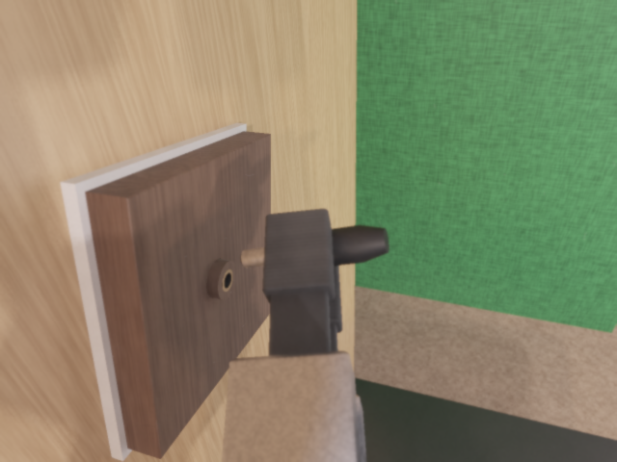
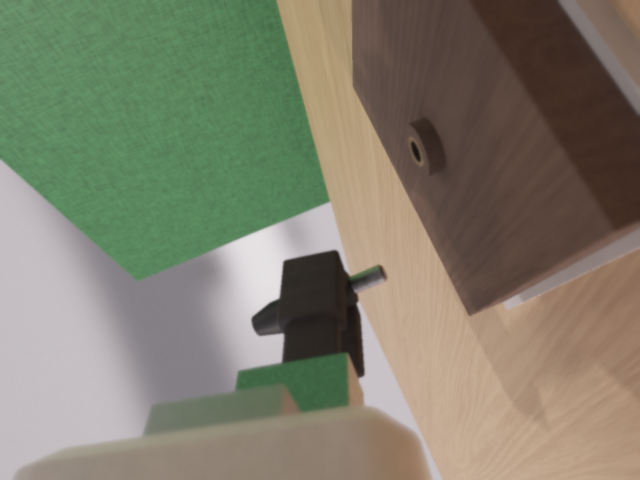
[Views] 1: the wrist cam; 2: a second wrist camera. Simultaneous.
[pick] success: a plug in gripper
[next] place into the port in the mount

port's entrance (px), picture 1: (227, 280)
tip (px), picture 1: (243, 259)
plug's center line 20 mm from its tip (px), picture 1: (305, 251)
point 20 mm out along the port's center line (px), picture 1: (277, 290)
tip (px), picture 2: (384, 271)
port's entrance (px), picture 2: (415, 151)
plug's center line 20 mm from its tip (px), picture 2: (324, 297)
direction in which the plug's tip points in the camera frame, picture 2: [0.88, -0.40, -0.23]
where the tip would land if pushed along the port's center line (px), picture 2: (439, 248)
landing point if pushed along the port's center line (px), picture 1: (192, 249)
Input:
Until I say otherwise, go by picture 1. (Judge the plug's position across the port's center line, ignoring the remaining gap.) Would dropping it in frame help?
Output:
Yes
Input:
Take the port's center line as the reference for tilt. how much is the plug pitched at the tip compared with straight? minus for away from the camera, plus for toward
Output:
-6°
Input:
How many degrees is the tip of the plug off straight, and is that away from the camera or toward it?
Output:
6°, away from the camera
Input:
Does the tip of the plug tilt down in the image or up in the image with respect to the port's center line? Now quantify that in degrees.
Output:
16° down
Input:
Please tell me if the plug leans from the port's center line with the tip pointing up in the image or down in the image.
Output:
down
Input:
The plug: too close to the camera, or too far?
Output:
Too close
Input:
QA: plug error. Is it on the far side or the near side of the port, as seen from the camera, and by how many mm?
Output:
Near side, 30 mm
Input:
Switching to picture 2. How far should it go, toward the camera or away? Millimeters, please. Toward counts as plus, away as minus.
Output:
+15 mm
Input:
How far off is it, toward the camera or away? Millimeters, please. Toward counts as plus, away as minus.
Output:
-15 mm
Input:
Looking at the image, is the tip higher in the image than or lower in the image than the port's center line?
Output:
lower
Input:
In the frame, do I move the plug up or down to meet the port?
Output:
up
